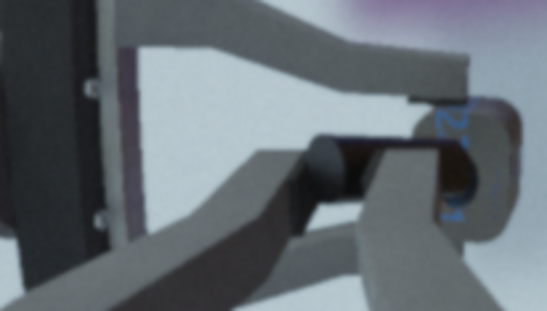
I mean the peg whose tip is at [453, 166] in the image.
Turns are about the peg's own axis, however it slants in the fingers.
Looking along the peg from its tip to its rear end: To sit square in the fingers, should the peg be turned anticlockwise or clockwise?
anticlockwise

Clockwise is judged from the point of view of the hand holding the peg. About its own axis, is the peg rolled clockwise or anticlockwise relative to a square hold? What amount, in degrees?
anticlockwise, 10°

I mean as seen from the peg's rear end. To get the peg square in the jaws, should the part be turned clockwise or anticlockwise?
clockwise

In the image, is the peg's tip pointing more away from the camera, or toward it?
away

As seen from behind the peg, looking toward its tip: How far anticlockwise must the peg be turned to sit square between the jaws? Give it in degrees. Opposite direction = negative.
-10
